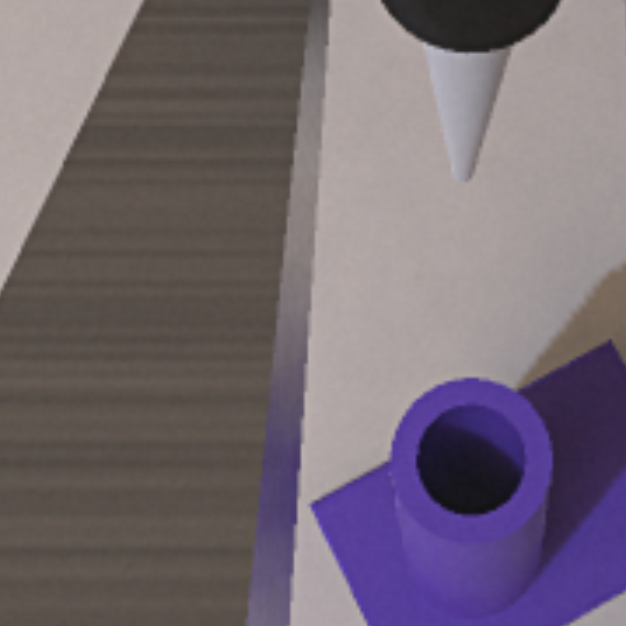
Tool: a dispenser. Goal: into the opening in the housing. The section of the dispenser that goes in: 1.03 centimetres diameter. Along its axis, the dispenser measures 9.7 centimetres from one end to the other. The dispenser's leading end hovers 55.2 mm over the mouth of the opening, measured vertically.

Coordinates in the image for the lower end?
(462,172)
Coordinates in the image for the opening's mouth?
(471,459)
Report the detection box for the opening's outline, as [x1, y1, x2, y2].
[416, 404, 525, 515]
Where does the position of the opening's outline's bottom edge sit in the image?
(471,515)
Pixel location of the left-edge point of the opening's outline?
(416,459)
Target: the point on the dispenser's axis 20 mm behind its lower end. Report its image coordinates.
(465,92)
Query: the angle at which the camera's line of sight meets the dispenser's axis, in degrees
21
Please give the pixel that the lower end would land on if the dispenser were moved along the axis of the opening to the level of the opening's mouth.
(465,326)
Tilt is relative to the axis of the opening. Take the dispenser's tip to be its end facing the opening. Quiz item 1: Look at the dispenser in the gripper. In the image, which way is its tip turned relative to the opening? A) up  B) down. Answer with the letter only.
B
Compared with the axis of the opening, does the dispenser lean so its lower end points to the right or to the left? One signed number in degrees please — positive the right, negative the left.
-1
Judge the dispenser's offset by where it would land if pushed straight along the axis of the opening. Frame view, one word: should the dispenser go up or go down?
down
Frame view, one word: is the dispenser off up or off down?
up
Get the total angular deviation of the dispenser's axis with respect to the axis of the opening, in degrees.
2
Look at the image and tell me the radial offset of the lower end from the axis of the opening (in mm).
15.8
